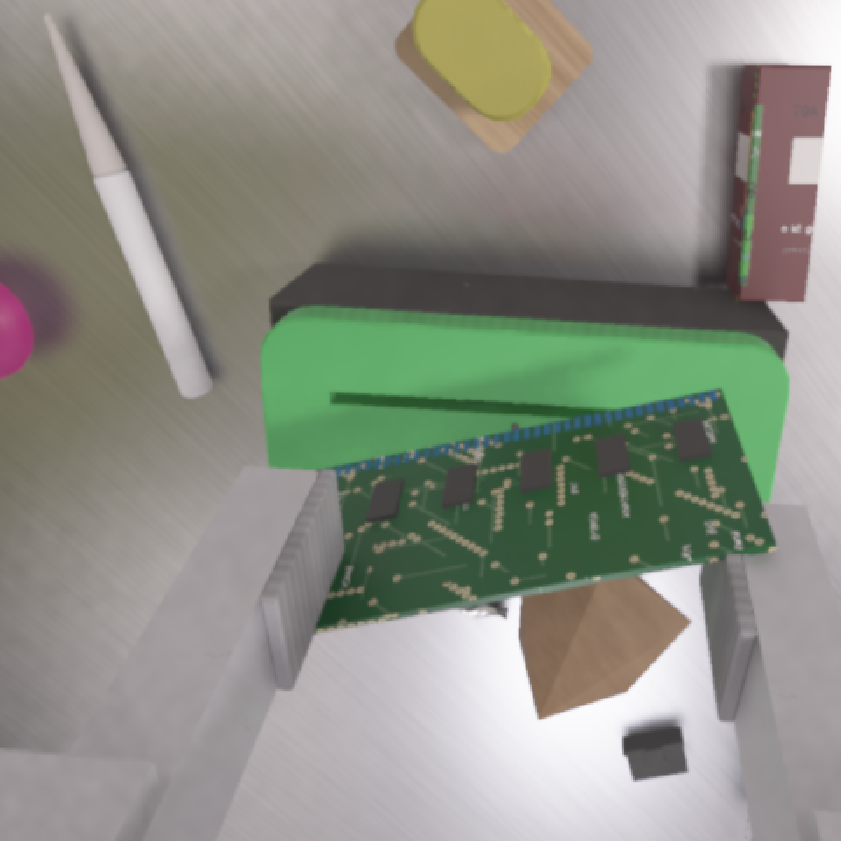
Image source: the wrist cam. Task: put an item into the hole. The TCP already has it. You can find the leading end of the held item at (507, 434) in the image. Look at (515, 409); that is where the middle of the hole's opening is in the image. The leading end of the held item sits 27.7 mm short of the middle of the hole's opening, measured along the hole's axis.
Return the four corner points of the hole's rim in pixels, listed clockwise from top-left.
(331, 391), (699, 414), (697, 426), (332, 403)
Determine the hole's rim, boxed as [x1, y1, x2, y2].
[331, 391, 699, 426]
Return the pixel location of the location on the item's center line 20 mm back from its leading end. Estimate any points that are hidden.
(503, 499)
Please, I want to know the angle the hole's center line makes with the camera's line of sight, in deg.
23.8
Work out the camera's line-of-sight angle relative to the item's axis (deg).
34.8
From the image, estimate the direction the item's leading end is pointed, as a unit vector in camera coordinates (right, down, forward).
[-0.02, -0.53, 0.85]
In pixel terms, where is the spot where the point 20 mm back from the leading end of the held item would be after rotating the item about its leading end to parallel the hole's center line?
(499, 483)
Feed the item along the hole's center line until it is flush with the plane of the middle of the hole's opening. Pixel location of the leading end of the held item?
(517, 381)
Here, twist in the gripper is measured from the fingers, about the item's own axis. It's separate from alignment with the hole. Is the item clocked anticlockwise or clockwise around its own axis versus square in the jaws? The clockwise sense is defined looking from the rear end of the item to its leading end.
anticlockwise
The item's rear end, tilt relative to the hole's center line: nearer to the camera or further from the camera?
further
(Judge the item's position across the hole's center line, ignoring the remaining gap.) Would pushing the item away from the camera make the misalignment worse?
No
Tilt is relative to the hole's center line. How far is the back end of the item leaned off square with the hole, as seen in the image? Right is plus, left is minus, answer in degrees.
3.7°
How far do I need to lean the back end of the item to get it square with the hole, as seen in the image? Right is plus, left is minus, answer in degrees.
-3.7°
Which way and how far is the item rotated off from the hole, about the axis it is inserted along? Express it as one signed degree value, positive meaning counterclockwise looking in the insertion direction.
+16.4°
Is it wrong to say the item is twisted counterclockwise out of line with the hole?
No
